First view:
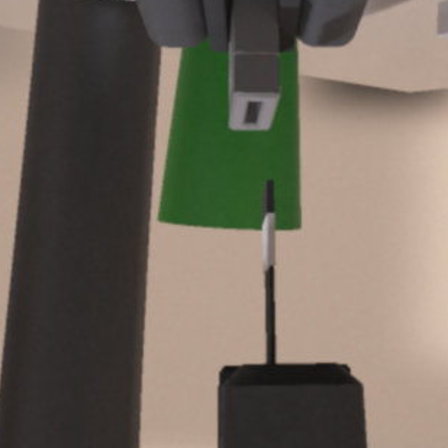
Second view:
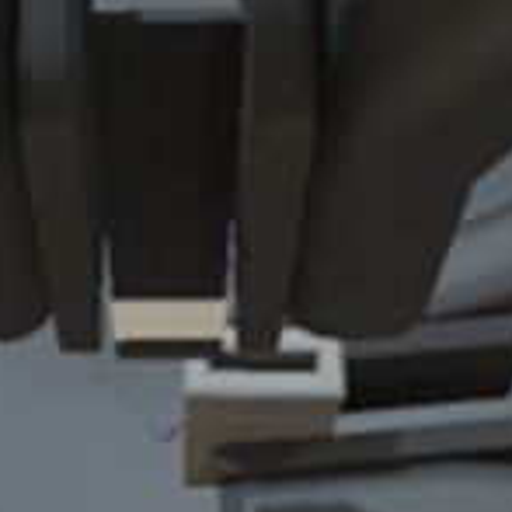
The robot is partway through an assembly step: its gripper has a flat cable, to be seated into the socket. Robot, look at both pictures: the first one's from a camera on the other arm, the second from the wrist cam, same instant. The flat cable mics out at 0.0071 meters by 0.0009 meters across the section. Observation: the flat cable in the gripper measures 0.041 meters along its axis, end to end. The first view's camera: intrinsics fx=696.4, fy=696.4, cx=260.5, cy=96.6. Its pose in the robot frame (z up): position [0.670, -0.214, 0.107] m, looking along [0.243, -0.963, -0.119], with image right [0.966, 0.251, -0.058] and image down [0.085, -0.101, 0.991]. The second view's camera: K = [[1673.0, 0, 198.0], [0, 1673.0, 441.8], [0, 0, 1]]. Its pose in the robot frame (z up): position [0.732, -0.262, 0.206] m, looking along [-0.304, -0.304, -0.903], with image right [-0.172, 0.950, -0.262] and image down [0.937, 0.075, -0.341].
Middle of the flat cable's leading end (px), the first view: (267, 187)
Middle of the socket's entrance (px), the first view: (253, 114)
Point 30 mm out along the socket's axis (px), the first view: (256, 388)
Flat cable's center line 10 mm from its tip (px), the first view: (269, 270)
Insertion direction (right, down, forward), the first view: [-0.01, -0.92, 0.38]
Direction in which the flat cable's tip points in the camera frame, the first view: [-0.01, -0.92, 0.38]
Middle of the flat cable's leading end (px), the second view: (169, 353)
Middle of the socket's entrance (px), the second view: (264, 360)
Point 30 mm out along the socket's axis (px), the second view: (292, 165)
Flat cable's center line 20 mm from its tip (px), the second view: (168, 225)
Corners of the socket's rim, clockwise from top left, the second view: (210, 349), (318, 350), (318, 371), (210, 369)
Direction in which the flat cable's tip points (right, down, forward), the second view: [-0.01, 0.31, 0.95]
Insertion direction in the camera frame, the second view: [-0.01, 0.31, 0.95]
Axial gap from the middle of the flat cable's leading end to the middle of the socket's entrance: 7.1 mm
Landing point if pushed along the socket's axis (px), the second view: (169, 389)
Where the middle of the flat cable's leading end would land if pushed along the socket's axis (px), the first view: (266, 133)
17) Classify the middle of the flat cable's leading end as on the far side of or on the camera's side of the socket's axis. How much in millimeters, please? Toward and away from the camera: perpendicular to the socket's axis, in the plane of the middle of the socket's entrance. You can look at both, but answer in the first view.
6.9 mm to the far side
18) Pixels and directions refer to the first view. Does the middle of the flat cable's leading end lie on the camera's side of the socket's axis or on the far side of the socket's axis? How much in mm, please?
6.9 mm to the far side
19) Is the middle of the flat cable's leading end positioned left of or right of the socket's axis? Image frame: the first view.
Right
